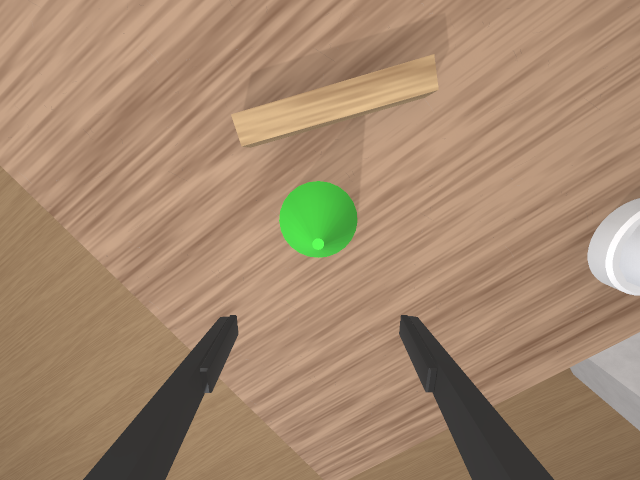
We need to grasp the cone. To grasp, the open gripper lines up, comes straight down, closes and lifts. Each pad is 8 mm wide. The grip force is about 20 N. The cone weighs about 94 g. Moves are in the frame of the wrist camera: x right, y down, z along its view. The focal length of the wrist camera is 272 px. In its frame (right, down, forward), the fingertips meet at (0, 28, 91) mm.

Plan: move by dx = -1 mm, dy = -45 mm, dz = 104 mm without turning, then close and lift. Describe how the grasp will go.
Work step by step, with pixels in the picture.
Open fingertips: (280, 216) and (355, 216)
Their height above the table: 52 mm
Way in: clear.
The fingers overlap it by 2 mm from their tips.
They meet a corner or a slope.
That's too steep for friction to hold.
Answer: It slips out as the fingers close.

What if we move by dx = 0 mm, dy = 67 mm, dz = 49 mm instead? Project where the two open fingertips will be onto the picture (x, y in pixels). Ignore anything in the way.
(266, 424) and (371, 424)

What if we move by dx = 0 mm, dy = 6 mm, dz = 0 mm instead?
(238, 343) and (399, 343)
